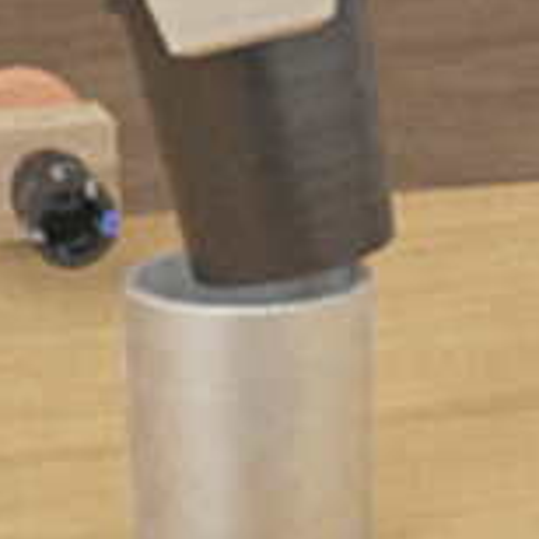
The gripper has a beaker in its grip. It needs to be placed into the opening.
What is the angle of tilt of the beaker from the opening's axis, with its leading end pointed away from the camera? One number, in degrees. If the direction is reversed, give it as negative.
-2
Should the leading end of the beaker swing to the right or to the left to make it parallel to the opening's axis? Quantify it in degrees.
11° left
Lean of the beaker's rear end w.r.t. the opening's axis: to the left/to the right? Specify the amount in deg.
11° left
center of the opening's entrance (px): (247, 273)
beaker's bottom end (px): (293, 255)
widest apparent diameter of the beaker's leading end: 209 px
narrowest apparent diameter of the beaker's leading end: 47 px
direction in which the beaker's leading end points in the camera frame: [0.22, 0.88, 0.43]
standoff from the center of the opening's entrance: 2.3 mm
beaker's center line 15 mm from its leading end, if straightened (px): (292, 117)
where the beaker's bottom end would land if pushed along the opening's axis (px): (293, 275)
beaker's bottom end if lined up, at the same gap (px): (247, 253)
